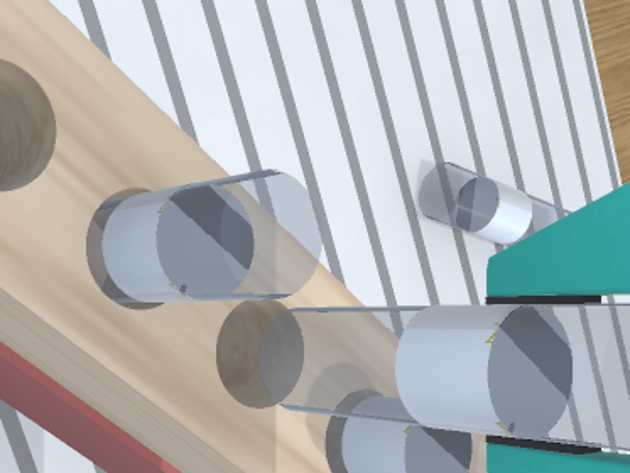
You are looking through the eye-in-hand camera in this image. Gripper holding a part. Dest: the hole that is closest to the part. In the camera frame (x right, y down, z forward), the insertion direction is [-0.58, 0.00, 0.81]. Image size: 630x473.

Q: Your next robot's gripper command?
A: It's lined up and straight, so push it straight in.
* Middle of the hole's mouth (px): (261, 352)
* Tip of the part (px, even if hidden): (296, 359)
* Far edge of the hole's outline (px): (304, 354)
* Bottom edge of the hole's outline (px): (258, 408)
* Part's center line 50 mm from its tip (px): (549, 372)
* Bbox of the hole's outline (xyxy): [215, 296, 304, 408]
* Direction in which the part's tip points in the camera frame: [-0.58, 0.00, 0.81]
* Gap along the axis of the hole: 10.6 mm
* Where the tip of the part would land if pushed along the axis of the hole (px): (257, 356)
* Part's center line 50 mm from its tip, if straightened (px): (549, 372)
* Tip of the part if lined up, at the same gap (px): (300, 354)
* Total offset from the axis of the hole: 1.1 mm
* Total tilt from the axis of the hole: 0 degrees
